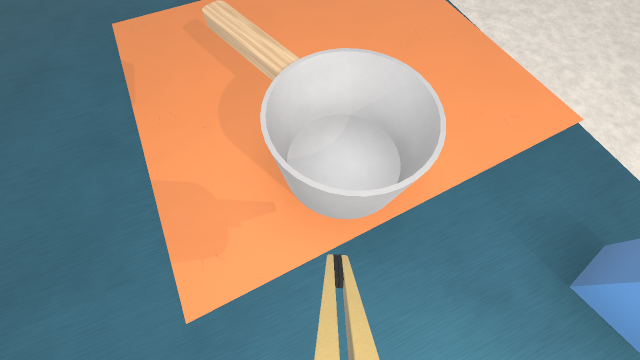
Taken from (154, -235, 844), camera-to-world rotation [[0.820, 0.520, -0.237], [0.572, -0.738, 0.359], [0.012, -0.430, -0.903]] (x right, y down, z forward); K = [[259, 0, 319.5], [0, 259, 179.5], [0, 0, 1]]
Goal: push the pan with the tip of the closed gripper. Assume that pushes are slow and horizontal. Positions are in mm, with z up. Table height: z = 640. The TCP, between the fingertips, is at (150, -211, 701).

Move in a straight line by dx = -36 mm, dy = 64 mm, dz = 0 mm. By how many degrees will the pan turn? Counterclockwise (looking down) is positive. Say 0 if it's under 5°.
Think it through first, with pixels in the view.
The push goes from (337, 258) to (344, 144).
In the view, it goes mostly up.
The center of mass is at (340, 139). Projected to the push's height, it's at (344, 112).
The push's line passes through the center of mass.
Pushing up, through the center of mass, slides it with almost no turn.
Answer: 0

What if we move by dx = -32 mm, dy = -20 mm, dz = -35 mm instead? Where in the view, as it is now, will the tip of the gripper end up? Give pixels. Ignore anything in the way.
(275, 263)

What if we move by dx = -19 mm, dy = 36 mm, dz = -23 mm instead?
(339, 203)

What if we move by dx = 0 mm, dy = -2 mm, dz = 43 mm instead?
(342, 246)

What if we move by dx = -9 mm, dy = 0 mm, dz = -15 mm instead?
(323, 253)

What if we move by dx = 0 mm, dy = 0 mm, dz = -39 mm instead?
(332, 267)

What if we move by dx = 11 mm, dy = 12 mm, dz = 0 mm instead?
(366, 252)

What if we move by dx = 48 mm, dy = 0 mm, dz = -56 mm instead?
(389, 312)

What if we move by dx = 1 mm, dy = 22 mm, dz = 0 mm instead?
(359, 227)
